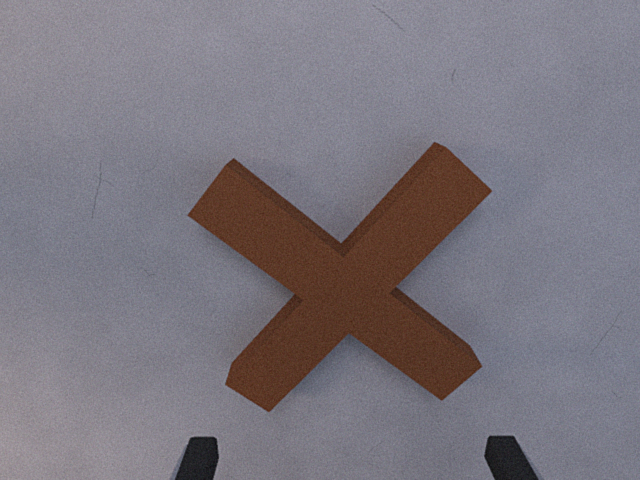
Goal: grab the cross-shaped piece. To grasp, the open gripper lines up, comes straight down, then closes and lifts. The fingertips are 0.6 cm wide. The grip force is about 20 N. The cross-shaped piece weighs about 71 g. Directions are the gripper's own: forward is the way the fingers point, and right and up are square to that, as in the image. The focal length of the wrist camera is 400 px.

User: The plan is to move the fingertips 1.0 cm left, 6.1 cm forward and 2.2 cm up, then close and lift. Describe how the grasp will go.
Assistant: It's held firmly, and lifts cleanly.

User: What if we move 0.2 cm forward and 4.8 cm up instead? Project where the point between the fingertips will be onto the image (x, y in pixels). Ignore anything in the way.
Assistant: [357, 294]
